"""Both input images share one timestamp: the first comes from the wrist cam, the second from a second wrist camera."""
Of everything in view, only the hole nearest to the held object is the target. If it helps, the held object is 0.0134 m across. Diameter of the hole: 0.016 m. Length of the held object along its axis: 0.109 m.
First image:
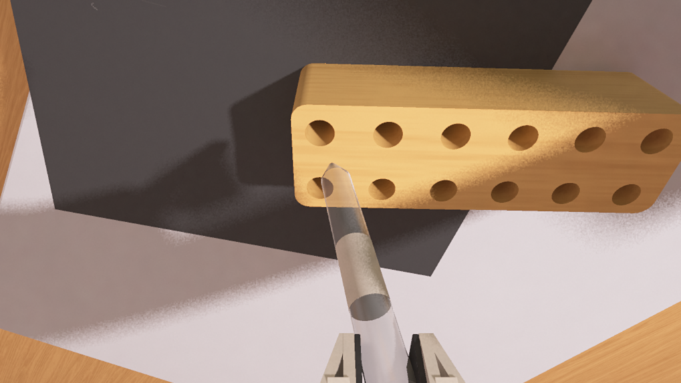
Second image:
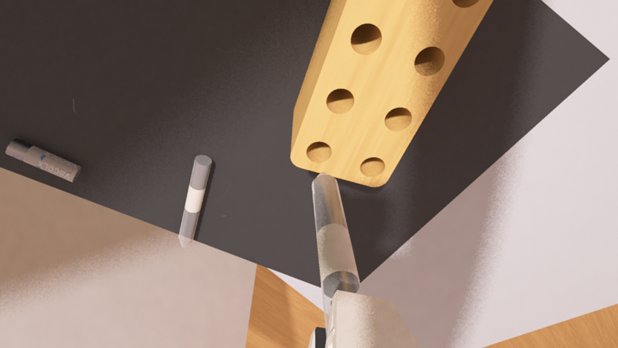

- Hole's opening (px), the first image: (319, 133)
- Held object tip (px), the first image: (332, 165)
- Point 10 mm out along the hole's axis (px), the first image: (319, 142)
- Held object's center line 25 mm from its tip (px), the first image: (340, 197)
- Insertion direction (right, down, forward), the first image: [0.00, -0.60, 0.80]
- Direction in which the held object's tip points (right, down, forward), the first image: [-0.16, -0.59, 0.79]
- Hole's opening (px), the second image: (319, 152)
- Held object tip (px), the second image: (323, 174)
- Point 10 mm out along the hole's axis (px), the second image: (319, 161)
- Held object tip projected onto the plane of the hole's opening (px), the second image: (321, 142)
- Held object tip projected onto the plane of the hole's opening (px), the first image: (333, 132)

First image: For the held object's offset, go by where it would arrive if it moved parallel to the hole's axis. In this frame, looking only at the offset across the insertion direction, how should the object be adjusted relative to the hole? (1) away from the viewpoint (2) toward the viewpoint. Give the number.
1

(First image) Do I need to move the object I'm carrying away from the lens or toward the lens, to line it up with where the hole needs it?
I need to move it away from the lens.

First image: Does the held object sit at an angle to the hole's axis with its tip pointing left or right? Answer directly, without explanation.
Left

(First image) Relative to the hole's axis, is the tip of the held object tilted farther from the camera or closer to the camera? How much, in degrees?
1° farther

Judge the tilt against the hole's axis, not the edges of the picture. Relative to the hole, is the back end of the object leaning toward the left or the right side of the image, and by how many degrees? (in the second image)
Toward the right side, 3 degrees

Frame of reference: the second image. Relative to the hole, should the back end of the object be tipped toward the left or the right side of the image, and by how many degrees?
Toward the left side, 3 degrees
